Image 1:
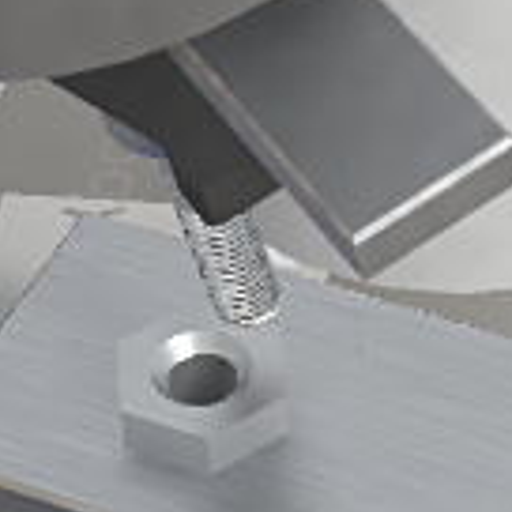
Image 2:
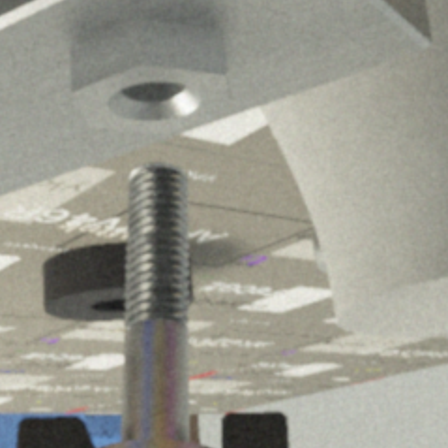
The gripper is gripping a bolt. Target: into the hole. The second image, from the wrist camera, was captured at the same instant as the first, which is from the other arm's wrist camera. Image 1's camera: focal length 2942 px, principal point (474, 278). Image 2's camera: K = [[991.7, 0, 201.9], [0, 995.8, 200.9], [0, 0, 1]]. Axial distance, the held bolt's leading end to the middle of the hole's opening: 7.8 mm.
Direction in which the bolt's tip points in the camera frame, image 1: [0.14, 0.57, 0.81]
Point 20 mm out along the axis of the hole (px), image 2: (164, 253)
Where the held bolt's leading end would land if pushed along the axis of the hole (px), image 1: (251, 347)
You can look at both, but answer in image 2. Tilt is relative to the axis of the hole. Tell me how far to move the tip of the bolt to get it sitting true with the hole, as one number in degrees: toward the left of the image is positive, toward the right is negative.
4.1°
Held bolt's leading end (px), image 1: (247, 300)
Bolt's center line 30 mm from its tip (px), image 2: (155, 398)
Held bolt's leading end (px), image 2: (158, 177)
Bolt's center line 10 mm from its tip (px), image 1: (229, 250)
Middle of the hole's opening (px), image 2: (154, 102)
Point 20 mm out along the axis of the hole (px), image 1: (188, 244)
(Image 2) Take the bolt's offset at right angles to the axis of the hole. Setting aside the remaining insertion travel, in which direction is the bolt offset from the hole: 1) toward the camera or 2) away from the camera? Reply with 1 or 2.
2
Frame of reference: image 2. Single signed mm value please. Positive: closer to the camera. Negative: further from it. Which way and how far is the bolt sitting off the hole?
-6.5
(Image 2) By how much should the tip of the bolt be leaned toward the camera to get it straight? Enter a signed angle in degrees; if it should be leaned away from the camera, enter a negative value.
12.0°
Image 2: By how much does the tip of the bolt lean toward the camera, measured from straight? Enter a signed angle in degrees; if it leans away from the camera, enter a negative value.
-12.0°
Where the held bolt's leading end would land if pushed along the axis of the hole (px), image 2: (154, 122)
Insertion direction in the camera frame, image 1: [0.00, 0.71, 0.71]
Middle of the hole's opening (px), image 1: (201, 368)
